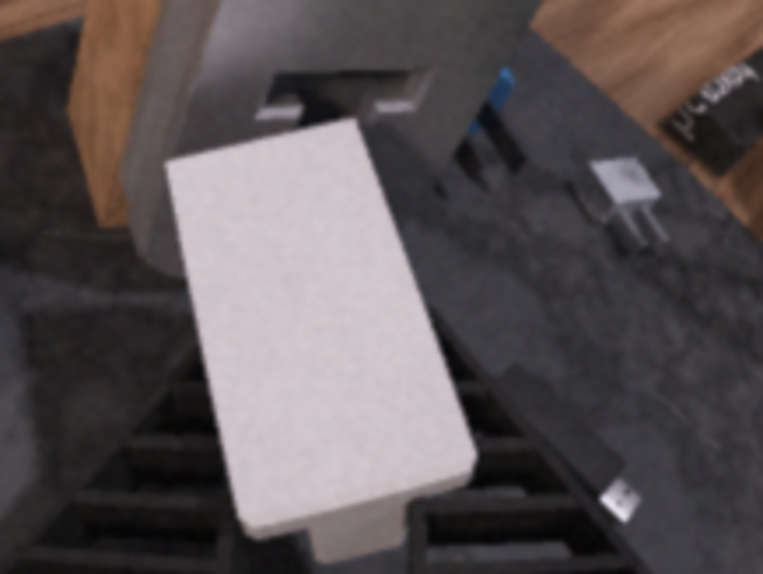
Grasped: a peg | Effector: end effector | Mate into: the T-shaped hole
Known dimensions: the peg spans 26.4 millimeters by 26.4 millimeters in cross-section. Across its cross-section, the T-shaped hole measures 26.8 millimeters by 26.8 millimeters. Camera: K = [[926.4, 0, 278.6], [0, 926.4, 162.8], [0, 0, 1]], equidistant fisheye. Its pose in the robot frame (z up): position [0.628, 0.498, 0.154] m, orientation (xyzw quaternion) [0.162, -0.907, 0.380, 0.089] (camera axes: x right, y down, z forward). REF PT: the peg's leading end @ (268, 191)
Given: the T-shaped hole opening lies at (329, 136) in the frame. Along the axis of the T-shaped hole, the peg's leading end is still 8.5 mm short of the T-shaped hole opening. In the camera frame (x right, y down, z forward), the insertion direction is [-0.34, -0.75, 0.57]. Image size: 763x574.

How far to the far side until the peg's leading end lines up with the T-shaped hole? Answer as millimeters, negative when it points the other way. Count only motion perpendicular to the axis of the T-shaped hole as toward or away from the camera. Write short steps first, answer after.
Tip at (268, 191), T-shaped hole at (329, 136)
Gap along the axis ≈ 8.5 mm
Pushed straight in, it lands at (249, 149)
Its miss has a component of 22.2 px to the near side
Scale that way ≈ 3.76 px/mm
Offset = 22.2 / 3.76 = 5.9 mm
Answer: +5.9
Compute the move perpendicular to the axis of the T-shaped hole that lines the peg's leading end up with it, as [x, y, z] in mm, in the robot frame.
[-11.0, -7.5, 1.7]
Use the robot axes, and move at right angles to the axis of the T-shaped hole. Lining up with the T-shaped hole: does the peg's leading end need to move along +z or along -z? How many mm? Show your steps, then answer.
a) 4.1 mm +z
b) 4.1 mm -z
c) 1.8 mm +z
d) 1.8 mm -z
Move right ≈ 12.1 mm, along [-0.69, -0.47, 0.55]
Move to the far side ≈ 5.9 mm, along [-0.46, -0.31, -0.83]
z: 12.1 × 0.55 + 5.9 × -0.83 = 1.8 mm
Answer: c
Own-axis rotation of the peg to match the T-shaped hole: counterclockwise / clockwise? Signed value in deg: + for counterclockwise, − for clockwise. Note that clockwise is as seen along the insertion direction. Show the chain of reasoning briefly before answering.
Across its tip, its midline runs from (189, 210) to (346, 173)
Matched to the T-shaped hole, that would run from (189, 190) to (341, 192)
So it's rolled about 22° counterclockwise
Answer: -22
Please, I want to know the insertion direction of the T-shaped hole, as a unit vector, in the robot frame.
[0.56, -0.83, 0.00]
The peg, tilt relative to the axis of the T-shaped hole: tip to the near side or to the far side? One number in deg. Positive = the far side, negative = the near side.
+4
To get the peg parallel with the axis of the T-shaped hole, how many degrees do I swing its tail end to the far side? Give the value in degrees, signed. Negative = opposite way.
+4
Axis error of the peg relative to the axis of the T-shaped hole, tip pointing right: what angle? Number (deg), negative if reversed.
+6
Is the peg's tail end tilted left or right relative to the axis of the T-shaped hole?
left
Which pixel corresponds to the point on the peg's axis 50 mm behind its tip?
(357, 511)
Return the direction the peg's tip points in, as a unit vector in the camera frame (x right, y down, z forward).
[-0.22, -0.75, 0.62]
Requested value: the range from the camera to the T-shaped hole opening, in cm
14.6 cm
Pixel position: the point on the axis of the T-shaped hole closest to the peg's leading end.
(350, 177)
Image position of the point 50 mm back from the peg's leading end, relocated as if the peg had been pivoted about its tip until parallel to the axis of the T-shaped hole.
(402, 501)
